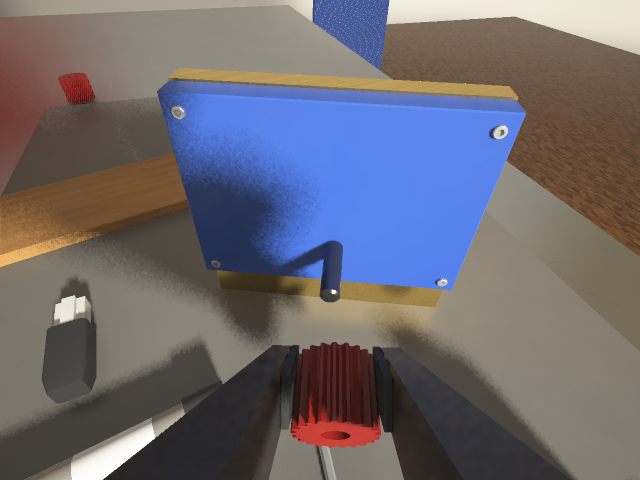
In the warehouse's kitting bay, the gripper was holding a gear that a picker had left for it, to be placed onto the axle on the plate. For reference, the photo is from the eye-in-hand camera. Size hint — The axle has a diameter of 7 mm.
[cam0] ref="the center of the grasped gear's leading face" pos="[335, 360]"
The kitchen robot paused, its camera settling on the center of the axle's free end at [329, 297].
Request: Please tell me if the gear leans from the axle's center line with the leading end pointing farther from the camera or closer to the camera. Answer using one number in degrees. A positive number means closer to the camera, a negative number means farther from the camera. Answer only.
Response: 4
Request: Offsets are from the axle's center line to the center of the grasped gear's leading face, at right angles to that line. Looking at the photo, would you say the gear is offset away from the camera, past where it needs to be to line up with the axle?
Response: Yes
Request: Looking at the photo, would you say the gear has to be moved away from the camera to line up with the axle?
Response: No
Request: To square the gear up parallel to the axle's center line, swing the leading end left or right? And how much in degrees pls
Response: Right, 3°
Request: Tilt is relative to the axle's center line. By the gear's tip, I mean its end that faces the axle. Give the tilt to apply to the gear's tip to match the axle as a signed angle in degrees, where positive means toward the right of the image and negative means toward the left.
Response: +3°
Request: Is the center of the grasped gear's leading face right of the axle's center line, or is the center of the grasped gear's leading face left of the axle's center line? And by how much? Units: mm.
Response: Right, 3.5 mm
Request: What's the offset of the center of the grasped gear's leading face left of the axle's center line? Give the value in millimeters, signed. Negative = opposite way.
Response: -3.5
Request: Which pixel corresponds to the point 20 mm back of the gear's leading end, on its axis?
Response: [335, 432]
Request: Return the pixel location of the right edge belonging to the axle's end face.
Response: [337, 298]
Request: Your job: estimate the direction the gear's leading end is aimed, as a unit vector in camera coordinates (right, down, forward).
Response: [0.03, -0.72, 0.69]
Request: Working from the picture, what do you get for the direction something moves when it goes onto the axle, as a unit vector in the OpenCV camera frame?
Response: [0.09, -0.67, 0.73]
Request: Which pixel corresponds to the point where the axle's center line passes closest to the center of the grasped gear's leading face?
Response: [324, 351]
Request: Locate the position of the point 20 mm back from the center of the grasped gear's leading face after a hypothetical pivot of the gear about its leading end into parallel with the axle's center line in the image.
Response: [331, 431]
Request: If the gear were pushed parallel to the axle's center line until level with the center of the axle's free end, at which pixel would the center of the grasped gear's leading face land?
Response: [339, 307]
